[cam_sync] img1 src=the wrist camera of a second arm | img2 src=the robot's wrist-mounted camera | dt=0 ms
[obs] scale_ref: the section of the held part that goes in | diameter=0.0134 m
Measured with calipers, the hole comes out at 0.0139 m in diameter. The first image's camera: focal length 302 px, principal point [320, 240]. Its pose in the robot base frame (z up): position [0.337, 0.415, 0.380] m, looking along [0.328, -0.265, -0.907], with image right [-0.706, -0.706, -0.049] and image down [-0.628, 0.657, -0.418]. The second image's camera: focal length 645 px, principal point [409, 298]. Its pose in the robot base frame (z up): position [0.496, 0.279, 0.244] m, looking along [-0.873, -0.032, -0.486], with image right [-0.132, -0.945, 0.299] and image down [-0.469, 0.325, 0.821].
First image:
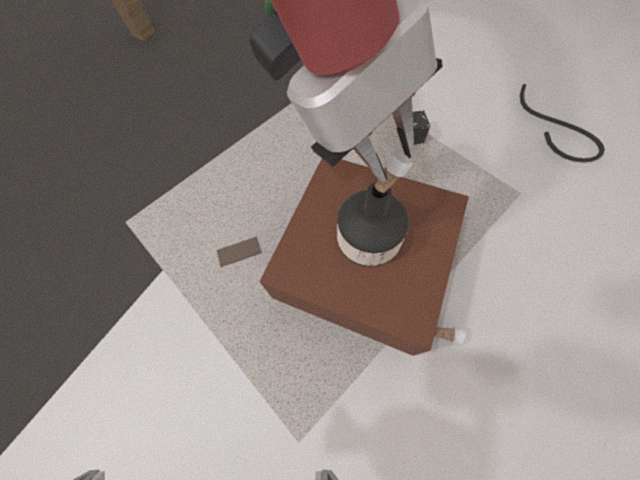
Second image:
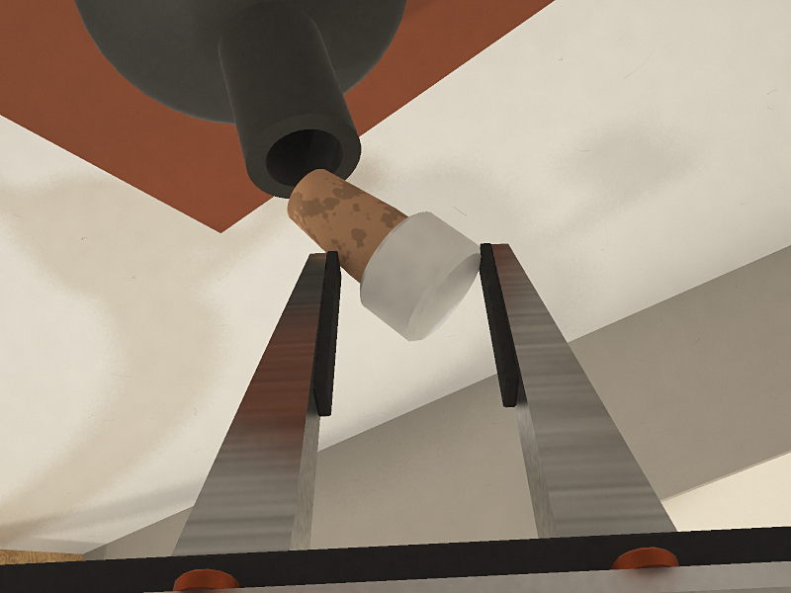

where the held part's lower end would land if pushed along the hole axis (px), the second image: [300, 165]
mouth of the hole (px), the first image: [379, 191]
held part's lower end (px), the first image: [380, 188]
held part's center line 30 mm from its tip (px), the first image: [401, 158]
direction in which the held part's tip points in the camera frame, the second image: [-0.76, -0.57, 0.30]
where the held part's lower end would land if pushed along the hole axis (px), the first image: [379, 193]
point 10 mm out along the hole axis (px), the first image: [380, 184]
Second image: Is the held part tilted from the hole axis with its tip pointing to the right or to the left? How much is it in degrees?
left, 32°
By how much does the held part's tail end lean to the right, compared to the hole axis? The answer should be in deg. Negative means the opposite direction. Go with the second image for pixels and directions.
+32
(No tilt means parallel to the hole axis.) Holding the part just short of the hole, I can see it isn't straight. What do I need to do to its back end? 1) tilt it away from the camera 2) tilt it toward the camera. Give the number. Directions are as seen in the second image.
2
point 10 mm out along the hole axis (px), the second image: [318, 201]
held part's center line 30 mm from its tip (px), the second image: [445, 294]
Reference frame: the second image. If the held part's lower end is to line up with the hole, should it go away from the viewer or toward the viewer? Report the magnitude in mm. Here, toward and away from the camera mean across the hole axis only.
toward, 1 mm
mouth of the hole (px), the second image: [305, 159]
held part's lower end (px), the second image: [309, 195]
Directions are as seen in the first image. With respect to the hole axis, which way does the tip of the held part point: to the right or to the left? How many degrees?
left, 21°
